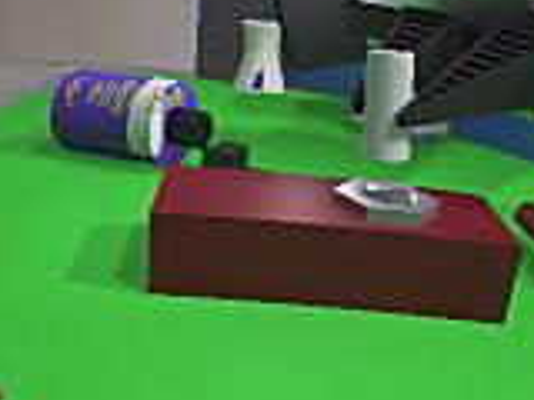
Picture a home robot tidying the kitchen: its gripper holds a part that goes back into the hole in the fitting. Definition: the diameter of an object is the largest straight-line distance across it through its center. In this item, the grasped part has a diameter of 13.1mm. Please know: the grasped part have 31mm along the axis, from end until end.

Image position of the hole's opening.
(387, 194)
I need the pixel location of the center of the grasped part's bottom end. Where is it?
(385, 156)
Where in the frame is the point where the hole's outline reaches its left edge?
(360, 189)
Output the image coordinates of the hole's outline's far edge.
(388, 186)
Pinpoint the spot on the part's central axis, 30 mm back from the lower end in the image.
(390, 53)
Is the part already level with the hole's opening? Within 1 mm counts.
no
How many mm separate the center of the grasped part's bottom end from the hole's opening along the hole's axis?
9.0 mm
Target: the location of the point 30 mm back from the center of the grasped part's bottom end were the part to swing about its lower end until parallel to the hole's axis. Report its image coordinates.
(398, 54)
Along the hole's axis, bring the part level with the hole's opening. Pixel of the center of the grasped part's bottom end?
(380, 186)
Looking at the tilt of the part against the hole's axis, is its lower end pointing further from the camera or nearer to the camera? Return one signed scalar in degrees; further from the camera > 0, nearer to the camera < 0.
-4
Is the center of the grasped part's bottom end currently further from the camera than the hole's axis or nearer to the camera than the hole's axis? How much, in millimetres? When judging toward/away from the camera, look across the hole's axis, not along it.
Unclear from this view: probably between 1.0 mm further and 15.0 mm further. A closer look or another angle would help.
